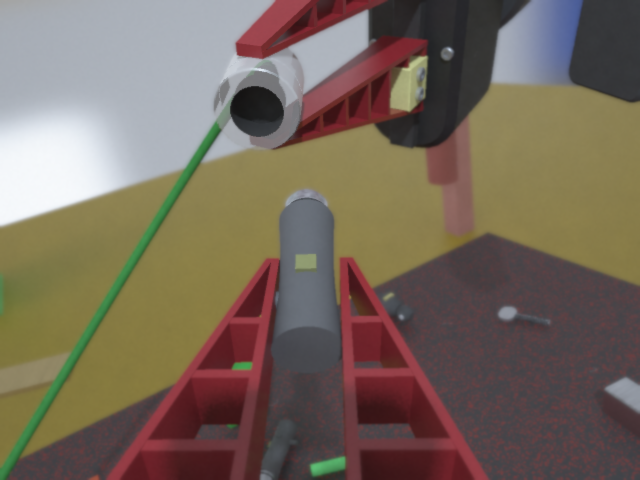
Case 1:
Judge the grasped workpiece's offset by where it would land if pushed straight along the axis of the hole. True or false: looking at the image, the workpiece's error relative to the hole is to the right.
True
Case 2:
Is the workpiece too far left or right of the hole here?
right
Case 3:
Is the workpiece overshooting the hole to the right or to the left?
right
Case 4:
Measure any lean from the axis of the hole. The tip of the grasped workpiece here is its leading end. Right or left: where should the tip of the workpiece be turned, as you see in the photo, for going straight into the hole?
right
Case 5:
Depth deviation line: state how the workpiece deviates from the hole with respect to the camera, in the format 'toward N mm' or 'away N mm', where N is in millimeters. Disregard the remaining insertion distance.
away 22.9 mm
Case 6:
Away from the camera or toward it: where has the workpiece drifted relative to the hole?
Away from it
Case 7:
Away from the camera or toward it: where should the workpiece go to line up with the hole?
Toward it
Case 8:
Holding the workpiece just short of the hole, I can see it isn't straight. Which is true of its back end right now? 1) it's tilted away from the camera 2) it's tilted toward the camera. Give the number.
1
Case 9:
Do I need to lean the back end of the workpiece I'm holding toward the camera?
Yes.
